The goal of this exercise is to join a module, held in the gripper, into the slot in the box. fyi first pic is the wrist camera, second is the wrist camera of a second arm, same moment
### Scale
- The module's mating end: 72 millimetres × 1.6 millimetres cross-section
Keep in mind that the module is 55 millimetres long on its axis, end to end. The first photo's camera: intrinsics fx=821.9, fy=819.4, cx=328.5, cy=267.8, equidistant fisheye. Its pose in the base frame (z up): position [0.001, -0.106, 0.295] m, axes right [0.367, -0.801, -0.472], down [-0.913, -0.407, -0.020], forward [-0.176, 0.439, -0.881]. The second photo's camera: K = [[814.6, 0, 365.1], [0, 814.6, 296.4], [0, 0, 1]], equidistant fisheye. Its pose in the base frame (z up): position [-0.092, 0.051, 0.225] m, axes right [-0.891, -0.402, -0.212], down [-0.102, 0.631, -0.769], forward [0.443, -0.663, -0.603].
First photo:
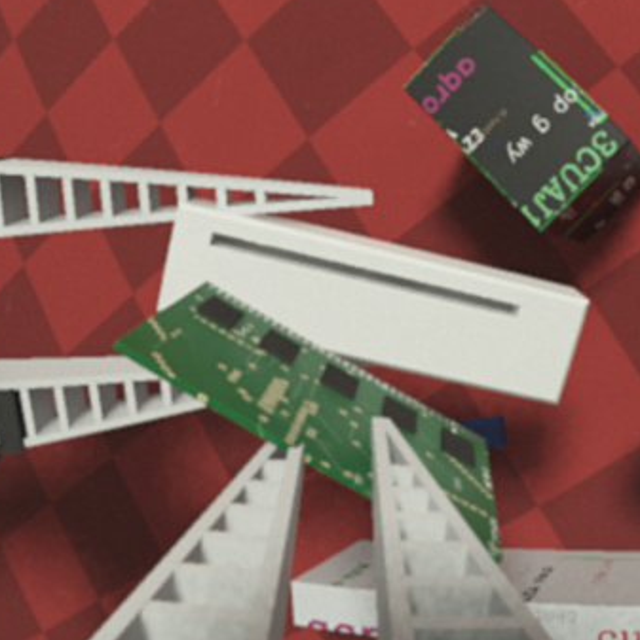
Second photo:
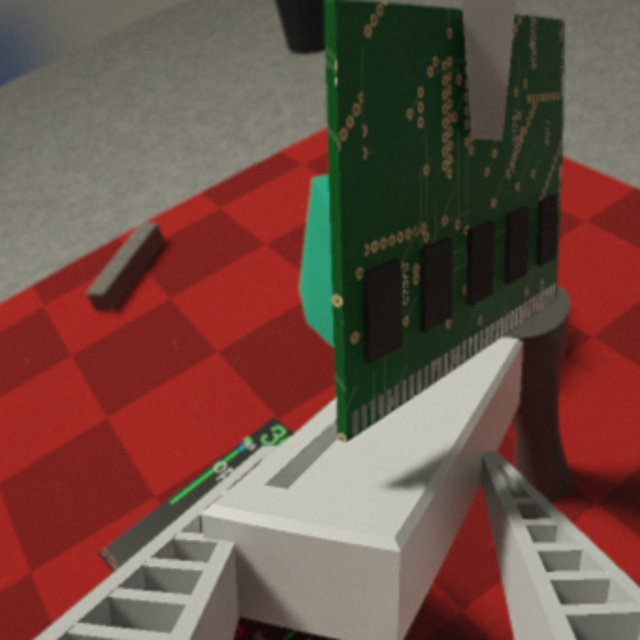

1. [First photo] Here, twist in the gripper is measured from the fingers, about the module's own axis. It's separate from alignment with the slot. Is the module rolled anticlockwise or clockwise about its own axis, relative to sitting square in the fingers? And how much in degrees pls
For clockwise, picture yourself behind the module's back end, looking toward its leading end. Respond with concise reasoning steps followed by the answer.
Across its leading end, its midline runs from x=211, y=286 to x=477, y=439
Square in the fingers, that would run from x=194, y=353 to x=500, y=373
So it's rolled about 27° clockwise
Answer: 27° clockwise
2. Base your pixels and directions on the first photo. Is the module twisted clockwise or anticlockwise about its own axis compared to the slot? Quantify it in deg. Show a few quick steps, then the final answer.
Across its leading end, its midline runs from x=211, y=286 to x=477, y=439
Matched to the slot, that would run from x=197, y=324 to x=494, y=402
So it's rolled about 16° clockwise
Answer: 16° clockwise
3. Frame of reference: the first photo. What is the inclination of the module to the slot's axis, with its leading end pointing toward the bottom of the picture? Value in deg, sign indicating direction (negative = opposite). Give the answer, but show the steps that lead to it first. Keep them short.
Leading end at x=344, y=364
50 mm back along its center line: x=313, y=447
If it were straight, that would be at x=341, y=452
The difference has a component of 4.6 px toward the top of the picture
At about 5.55 px/mm, that's 4.6 / 5.55 = 0.8 mm
Its back end leans asin(0.8 / 50) = 1° that way, so its leading end points toward the bottom of the picture
Answer: 1
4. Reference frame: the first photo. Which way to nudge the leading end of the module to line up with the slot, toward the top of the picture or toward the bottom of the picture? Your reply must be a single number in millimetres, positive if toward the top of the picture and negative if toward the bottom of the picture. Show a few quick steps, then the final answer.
Leading end at x=344, y=364, slot at x=366, y=276
Gap along the axis ≈ 10.4 mm
Pushed straight in, it lands at x=345, y=351
Its miss has a component of 75.5 px toward the bottom of the picture
Scale that way ≈ 4.18 px/mm
Offset = 75.5 / 4.18 = 18.1 mm
Answer: 18.1
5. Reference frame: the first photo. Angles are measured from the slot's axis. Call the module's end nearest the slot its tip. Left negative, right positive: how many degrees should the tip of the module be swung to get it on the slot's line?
-5°
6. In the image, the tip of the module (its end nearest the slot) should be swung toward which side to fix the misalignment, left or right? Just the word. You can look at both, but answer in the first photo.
left
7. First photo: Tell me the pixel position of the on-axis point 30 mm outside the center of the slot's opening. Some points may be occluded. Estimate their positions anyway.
x=369, y=305
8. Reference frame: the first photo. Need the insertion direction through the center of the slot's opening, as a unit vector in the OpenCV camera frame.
[0.03, -0.18, 0.98]
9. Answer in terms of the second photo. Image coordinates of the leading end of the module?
x=471, y=356
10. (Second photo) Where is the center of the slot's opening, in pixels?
x=364, y=402
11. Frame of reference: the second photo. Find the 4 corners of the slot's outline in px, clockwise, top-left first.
x=266, y=484, x=412, y=348, x=426, y=349, x=286, y=488
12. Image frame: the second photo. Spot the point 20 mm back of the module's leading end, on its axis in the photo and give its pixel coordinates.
x=473, y=237
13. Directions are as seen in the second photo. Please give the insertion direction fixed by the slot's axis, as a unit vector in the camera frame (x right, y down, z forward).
[-0.01, 0.98, 0.21]
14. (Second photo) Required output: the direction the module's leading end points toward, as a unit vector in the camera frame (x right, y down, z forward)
[0.02, 0.95, 0.30]
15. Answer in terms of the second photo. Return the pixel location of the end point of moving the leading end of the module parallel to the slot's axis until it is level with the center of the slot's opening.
x=468, y=415
